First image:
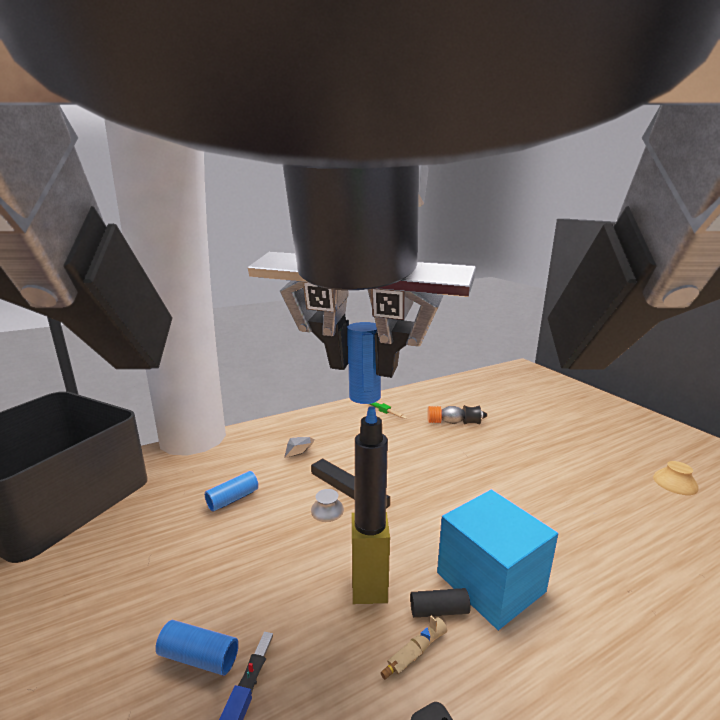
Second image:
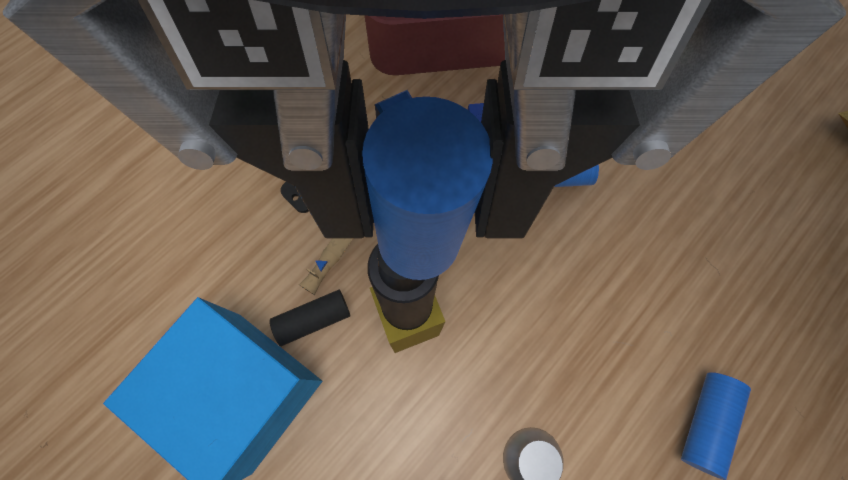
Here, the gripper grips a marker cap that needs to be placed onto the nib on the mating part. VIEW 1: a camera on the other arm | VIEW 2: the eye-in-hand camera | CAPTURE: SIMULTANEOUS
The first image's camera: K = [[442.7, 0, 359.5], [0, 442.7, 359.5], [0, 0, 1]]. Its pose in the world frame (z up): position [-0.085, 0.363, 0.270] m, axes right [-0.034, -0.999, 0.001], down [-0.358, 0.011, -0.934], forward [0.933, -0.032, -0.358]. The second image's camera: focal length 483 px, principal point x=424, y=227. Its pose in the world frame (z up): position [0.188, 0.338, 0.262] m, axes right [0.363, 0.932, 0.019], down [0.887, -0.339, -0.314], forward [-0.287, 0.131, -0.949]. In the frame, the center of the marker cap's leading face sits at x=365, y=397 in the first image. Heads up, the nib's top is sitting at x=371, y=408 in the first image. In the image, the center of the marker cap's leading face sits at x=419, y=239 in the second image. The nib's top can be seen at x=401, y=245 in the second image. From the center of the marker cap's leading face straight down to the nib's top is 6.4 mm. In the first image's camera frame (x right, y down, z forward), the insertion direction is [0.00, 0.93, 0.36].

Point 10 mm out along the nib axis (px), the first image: x=371, y=393
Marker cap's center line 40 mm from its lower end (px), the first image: x=364, y=334
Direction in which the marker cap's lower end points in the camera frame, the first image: [0.02, 0.94, 0.35]
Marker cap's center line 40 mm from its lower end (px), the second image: x=426, y=166
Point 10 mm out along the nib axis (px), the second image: x=400, y=233
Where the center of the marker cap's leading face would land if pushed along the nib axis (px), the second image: x=418, y=247
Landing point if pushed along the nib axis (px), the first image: x=365, y=406
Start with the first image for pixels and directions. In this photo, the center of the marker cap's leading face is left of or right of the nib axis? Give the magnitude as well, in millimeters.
Left, 3.9 mm
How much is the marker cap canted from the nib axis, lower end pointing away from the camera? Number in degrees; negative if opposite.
0
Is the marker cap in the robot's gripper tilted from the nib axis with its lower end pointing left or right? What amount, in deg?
Right, 1 degree
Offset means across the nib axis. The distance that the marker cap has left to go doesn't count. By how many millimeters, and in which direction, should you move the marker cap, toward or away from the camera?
1.7 mm toward the camera
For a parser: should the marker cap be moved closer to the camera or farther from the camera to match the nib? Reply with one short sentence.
It should be moved closer to the camera.
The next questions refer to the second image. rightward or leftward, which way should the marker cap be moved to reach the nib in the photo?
leftward
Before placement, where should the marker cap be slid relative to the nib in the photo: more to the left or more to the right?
It should be slid more to the left.
